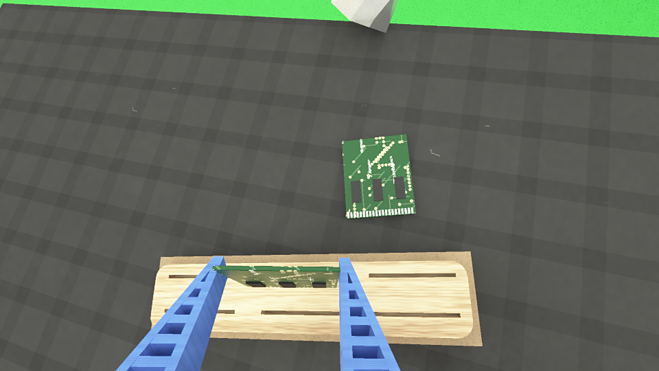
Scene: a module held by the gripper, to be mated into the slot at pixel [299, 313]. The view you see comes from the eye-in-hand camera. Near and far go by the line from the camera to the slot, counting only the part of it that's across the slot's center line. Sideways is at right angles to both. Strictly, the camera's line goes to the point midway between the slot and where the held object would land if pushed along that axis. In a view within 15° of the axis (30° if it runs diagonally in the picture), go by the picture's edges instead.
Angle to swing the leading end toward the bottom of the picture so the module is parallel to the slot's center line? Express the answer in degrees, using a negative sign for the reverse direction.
-5
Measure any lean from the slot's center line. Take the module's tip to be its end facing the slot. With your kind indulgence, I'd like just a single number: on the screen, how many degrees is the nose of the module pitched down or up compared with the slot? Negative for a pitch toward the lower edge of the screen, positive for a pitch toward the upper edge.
-5°
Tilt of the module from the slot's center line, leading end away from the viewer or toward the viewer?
Away
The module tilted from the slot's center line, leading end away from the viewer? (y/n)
Yes
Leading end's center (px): (292,286)
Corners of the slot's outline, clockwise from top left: (261,310), (340,311), (340,315), (260,314)
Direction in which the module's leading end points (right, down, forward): [-0.01, 0.41, 0.91]
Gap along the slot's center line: 15.6 mm
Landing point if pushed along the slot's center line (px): (301,284)
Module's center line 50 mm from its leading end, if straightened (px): (250,293)
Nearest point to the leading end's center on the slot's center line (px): (291,317)
